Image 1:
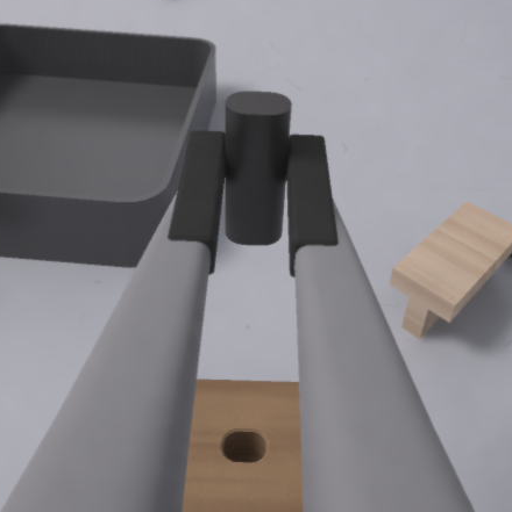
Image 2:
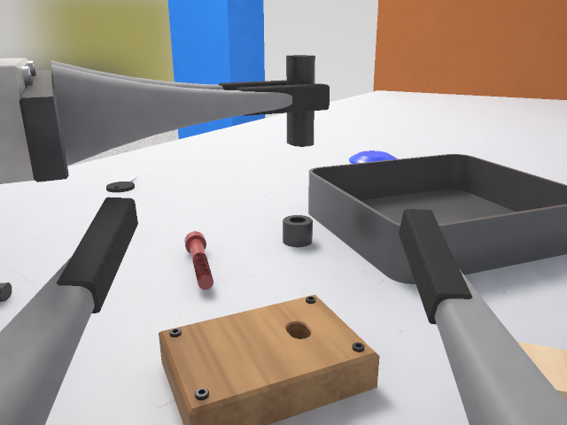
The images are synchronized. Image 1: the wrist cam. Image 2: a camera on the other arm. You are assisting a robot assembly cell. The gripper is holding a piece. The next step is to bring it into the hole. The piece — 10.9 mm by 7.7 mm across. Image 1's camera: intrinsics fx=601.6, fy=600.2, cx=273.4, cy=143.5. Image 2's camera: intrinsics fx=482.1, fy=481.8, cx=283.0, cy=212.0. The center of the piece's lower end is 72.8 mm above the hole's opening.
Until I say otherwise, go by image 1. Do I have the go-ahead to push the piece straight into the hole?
Yes. It's lined up and straight, so push it straight in.
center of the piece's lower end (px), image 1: (253, 231)
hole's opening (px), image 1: (244, 445)
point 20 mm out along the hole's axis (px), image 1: (246, 398)
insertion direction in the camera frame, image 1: [-0.05, 0.83, 0.55]
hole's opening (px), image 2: (298, 329)
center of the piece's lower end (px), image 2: (300, 143)
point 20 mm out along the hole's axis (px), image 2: (298, 283)
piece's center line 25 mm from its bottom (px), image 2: (300, 65)
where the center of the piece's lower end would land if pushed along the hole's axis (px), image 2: (298, 329)
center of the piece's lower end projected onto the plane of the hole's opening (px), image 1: (244, 445)
